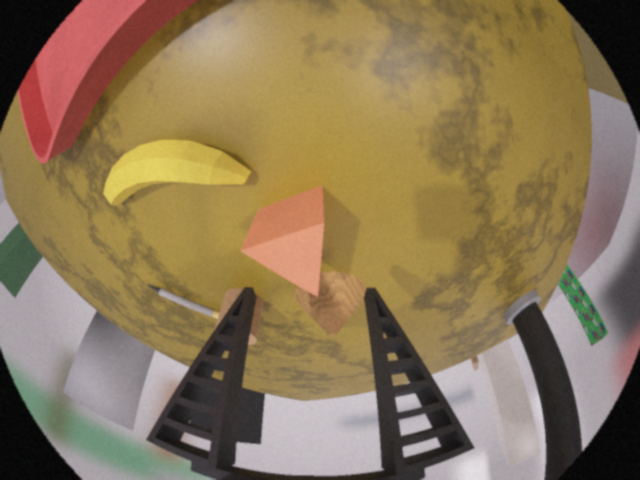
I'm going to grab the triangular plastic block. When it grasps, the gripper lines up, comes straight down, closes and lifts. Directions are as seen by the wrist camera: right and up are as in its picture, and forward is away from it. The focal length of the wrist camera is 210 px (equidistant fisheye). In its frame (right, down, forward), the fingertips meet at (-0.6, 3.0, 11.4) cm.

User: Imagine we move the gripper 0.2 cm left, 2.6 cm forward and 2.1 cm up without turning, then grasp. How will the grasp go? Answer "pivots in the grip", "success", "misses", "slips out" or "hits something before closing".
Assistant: success

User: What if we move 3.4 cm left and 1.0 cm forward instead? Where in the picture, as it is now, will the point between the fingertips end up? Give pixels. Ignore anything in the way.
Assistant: (255, 288)

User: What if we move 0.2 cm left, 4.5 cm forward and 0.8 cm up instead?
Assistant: (309, 269)

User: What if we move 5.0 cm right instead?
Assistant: (395, 291)

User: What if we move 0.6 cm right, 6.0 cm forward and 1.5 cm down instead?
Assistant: (320, 292)
